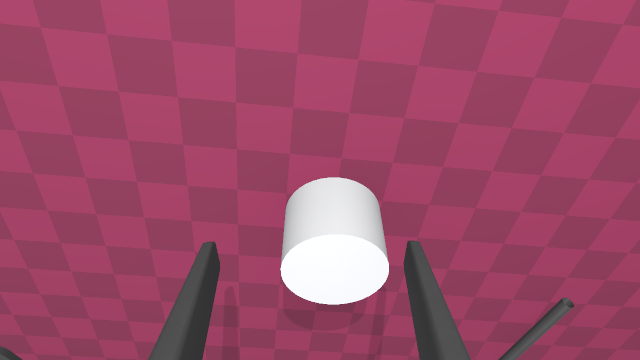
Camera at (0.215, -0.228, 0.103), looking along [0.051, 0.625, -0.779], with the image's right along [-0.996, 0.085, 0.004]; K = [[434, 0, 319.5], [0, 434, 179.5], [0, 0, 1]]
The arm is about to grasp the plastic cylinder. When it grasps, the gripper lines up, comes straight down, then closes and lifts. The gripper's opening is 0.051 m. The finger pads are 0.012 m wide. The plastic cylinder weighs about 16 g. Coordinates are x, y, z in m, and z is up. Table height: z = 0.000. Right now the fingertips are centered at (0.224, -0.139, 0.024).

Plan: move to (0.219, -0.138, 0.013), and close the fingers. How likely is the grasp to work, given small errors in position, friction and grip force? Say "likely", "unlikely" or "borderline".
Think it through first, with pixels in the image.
Open fingertips: (242, 226) and (417, 225)
Their height above the table: 0.013 m
Way in: clear.
The fingers overlap it by 0.011 m from their tips.
Width at the pads: 0.029 m
Once gripped, the pads press on it about 10° from head-on.
Weight: about 16 g
Center of mass: (333, 241), 0.008 m horizontally from the middle of where it's gripped
The pads can hold that.
Answer: likely

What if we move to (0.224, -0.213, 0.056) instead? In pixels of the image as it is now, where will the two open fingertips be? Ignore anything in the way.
(4, 17) and (478, 14)

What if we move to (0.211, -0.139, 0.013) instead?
(268, 221) and (444, 220)

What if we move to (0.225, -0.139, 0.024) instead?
(214, 253) and (401, 252)
